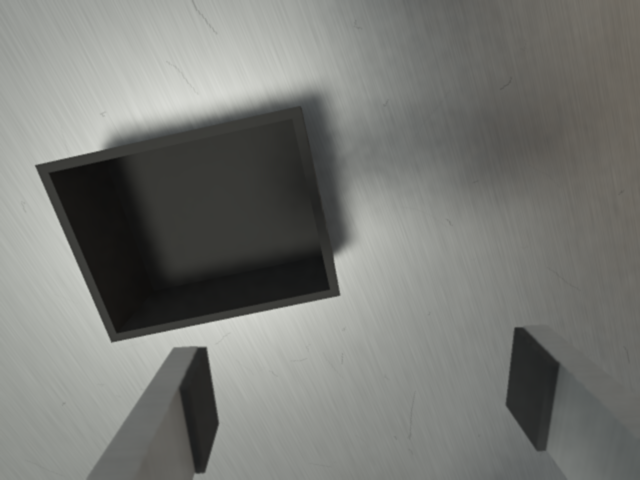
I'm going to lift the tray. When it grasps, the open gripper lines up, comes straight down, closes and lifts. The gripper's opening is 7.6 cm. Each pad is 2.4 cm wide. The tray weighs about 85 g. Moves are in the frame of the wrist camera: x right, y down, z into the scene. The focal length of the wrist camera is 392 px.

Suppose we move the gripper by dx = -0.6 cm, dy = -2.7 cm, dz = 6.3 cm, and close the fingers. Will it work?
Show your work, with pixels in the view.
Open fingertips: (241, 264) and (422, 253)
Their height above the table: 5.7 cm
Way in: clear.
Between the pads: nothing. They close 0.8 cm short of it.
Answer: No.

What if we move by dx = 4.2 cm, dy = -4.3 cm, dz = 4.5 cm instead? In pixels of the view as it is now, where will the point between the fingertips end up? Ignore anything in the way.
(460, 219)

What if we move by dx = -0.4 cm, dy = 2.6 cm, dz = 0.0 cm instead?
(347, 475)
